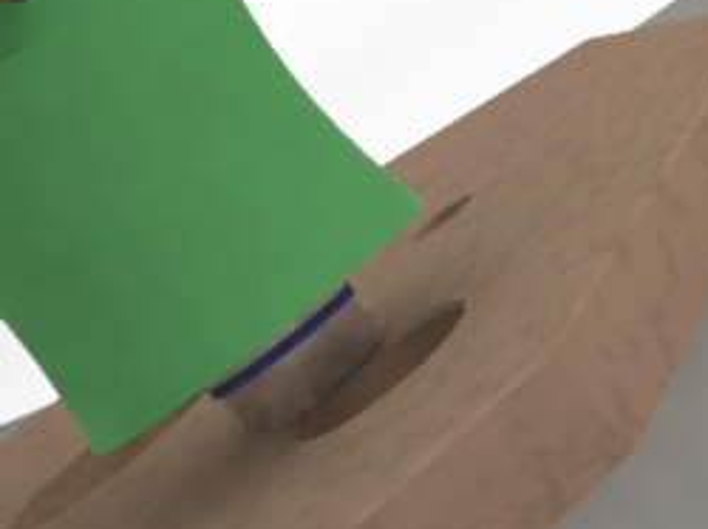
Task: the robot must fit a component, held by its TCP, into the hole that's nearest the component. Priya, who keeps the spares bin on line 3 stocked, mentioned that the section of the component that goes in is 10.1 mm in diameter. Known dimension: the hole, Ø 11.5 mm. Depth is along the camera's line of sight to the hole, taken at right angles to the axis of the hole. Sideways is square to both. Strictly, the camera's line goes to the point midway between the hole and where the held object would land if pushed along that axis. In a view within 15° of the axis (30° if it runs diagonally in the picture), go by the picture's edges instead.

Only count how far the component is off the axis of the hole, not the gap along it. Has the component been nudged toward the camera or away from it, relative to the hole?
Away from it

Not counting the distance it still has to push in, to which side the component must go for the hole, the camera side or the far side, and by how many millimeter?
To the camera side, 4.6 mm.

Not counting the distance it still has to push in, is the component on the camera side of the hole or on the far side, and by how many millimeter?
On the far side, 4.6 mm.

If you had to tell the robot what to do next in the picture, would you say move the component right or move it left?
I'd say move it right.

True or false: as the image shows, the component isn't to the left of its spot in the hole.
False

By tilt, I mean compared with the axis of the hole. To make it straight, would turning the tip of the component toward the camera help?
No

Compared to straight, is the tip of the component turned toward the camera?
Yes

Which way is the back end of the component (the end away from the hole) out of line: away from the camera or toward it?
Away from the camera
